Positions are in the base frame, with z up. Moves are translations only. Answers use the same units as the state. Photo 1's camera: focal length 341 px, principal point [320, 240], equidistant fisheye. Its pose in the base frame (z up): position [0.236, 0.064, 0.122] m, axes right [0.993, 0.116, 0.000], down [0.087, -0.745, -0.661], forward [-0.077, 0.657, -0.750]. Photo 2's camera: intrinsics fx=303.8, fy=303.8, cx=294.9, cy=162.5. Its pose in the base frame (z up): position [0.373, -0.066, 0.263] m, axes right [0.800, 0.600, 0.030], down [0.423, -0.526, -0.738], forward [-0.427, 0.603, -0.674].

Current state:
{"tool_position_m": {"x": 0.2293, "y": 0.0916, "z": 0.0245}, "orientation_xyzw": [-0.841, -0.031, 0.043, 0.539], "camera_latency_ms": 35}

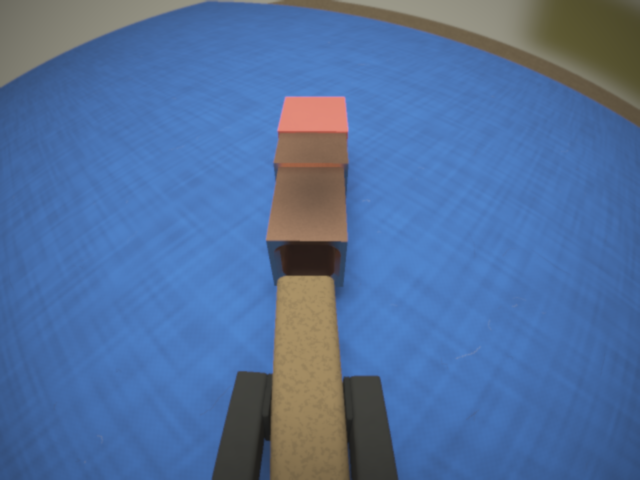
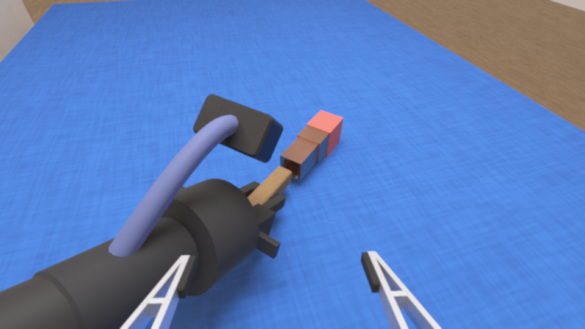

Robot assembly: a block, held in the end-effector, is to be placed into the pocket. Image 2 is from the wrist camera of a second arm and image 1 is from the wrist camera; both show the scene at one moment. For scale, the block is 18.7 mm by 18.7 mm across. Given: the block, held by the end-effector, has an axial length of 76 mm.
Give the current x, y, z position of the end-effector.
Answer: {"x": 0.2293, "y": 0.0916, "z": 0.0245}
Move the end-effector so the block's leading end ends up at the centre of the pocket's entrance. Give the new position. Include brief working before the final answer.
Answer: Now at {"x": 0.2293, "y": 0.0916, "z": 0.0245}
Move by {"x": -0.0009, "y": 0.0118, "z": 0.0002}
x: 0.2293 - 0.0009 = 0.2284
y: 0.0916 + 0.0118 = 0.1034
z: 0.0245 + 0.0002 = 0.0247
=> {"x": 0.2284, "y": 0.1034, "z": 0.0247}
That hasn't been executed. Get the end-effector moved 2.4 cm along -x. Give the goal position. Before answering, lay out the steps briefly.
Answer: Now at {"x": 0.2293, "y": 0.0916, "z": 0.0245}
Move by {"x": -0.0240, "y": 0.0000, "z": 0.0000}
x: 0.2293 - 0.0240 = 0.2053
y: 0.0916 + 0.0000 = 0.0916
z: 0.0245 + 0.0000 = 0.0245
=> {"x": 0.2053, "y": 0.0916, "z": 0.0245}
